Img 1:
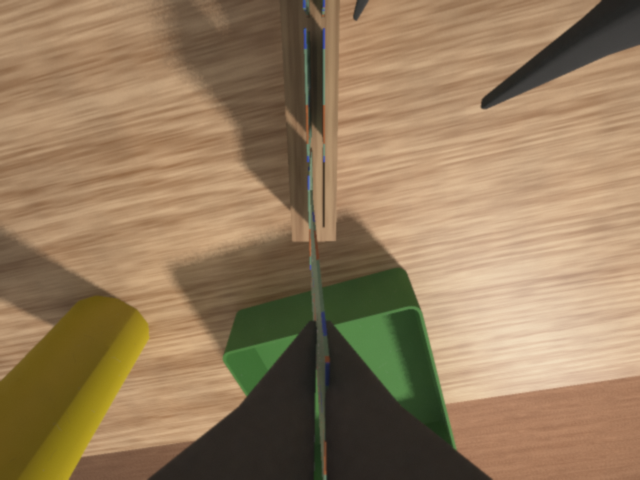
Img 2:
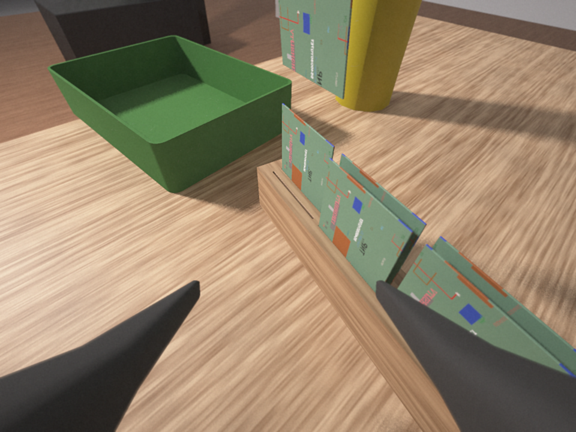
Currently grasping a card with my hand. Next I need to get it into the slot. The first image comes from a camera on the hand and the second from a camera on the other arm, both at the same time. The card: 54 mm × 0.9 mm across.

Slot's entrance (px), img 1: (323, 189)
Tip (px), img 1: (311, 245)
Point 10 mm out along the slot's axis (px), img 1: (323, 195)
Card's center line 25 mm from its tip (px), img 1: (314, 279)
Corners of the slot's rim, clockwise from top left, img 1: (322, 149), (324, 149), (324, 226), (322, 226)
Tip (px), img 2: (309, 79)
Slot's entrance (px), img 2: (291, 193)
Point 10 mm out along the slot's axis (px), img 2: (292, 182)
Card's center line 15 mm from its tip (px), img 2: (309, 46)
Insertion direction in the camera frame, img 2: [-0.02, 0.67, 0.74]
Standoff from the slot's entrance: 77 mm
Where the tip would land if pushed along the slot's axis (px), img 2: (301, 193)
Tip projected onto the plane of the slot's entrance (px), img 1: (314, 185)
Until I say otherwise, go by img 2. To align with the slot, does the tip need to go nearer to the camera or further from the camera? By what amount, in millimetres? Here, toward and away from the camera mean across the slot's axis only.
1 mm nearer
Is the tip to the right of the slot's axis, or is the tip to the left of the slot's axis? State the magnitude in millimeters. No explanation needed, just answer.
7 mm right
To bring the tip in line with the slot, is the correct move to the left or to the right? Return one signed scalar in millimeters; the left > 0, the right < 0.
7
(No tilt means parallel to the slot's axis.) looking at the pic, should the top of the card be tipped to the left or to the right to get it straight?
right
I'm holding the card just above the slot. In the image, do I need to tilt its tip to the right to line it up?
No
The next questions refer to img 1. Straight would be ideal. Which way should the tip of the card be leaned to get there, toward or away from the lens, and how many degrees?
Away from the lens, 2.9°
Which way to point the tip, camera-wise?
Away from the camera.
